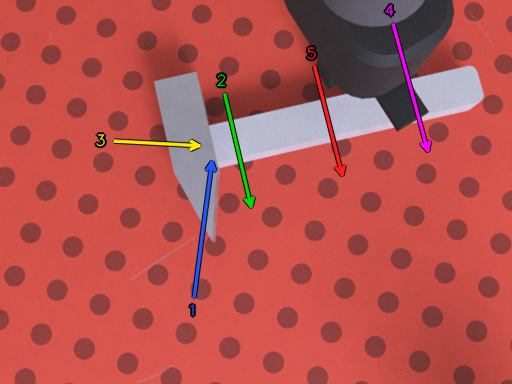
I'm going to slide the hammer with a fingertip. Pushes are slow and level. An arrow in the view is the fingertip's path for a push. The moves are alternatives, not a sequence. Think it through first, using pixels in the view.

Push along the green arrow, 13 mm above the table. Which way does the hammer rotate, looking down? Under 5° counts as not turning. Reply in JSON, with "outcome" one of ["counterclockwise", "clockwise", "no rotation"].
Center of mass: (207, 142)
Path: (224, 94) to (251, 206)
Looking along the push, its line passes 17 mm left of the center of mass.
Pushing on the left turns it clockwise.
Answer: {"outcome": "clockwise"}

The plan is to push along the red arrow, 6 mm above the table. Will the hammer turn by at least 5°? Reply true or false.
Center of mass: (207, 142)
Path: (314, 66) to (342, 174)
Looking along the push, its line passes 76 mm left of the center of mass.
Pushing on the left turns it clockwise.
Answer: true

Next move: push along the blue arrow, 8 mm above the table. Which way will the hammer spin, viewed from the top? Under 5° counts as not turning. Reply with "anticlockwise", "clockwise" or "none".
Center of mass: (207, 142)
Path: (194, 296) to (211, 162)
Looking along the push, its line passes 4 mm right of the center of mass.
The fingertip meets that side 54° from head-on, so it slides along it, and the force ends up right of the center of mass.
That turns it counterclockwise.
Answer: anticlockwise
